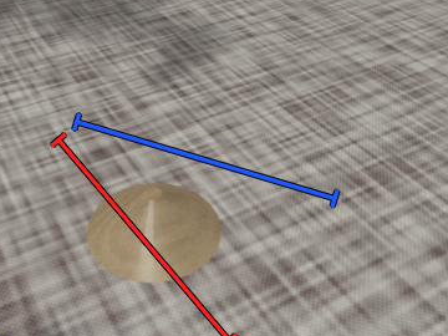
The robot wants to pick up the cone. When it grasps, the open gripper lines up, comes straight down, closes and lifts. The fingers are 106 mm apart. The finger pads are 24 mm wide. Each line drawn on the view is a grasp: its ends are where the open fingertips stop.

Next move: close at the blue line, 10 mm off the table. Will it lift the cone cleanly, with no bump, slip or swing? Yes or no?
No
